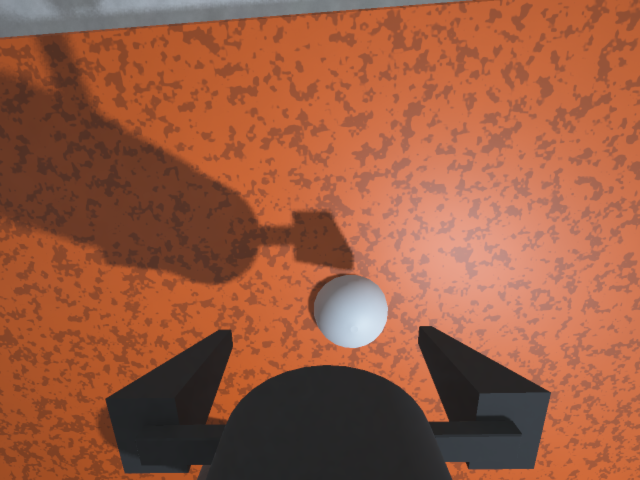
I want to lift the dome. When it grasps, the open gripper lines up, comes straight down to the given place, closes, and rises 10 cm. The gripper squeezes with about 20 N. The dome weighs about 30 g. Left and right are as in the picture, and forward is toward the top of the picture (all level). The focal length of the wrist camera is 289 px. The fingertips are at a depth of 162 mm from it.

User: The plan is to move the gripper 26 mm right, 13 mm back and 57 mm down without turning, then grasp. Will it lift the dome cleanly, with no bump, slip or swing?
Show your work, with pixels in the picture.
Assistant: Open fingertips: [289, 308] and [426, 305]
Their height above the table: 8 mm
Way in: clear.
The fingers overlap it by 21 mm from their tips.
Width at the pads: 54 mm
Once gripped, the pads press on it about 15° from head-on.
Weight: about 30 g
Center of mass: [351, 316], 6 mm horizontally from the middle of where it's gripped
The pads can hold that.
Answer: Yes

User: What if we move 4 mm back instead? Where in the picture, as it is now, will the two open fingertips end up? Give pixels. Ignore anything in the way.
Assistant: [232, 343] and [417, 340]

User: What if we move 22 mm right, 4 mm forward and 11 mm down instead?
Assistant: [274, 320] and [450, 317]

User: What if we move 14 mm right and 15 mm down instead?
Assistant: [262, 322] and [433, 320]

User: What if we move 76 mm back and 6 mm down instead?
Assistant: [244, 435] and [405, 433]

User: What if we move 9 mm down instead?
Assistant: [236, 328] and [413, 325]

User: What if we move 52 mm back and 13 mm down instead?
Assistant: [244, 396] and [404, 394]

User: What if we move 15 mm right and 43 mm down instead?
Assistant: [271, 301] and [420, 298]
